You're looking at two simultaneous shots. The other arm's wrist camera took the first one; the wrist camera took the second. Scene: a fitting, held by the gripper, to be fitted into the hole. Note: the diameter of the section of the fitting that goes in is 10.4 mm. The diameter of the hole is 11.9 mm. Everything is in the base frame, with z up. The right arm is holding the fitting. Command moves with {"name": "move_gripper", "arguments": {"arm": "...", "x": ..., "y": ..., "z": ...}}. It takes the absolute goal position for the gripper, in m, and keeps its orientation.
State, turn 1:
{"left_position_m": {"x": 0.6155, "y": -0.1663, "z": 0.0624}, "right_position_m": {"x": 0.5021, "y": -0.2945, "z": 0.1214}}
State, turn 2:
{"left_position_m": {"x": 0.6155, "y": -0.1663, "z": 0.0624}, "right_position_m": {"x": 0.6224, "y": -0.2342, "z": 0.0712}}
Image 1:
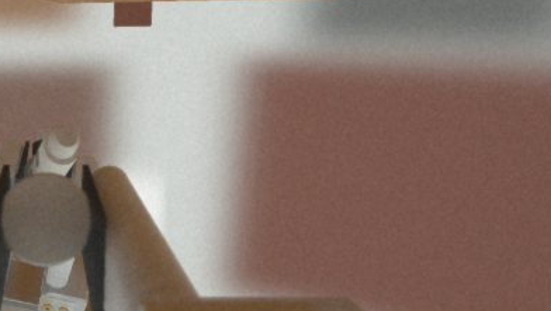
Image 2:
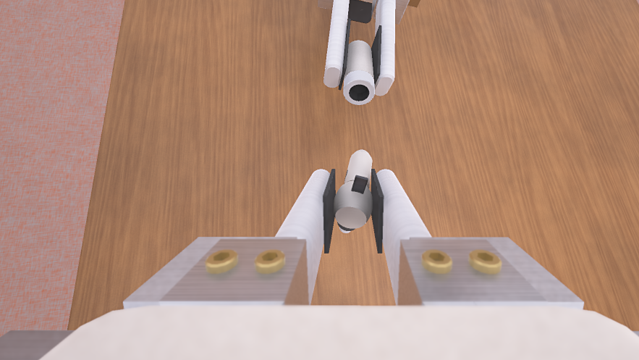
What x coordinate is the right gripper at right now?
0.6224
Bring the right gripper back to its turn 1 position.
{"name": "move_gripper", "arguments": {"arm": "right", "x": 0.5021, "y": -0.2945, "z": 0.1214}}
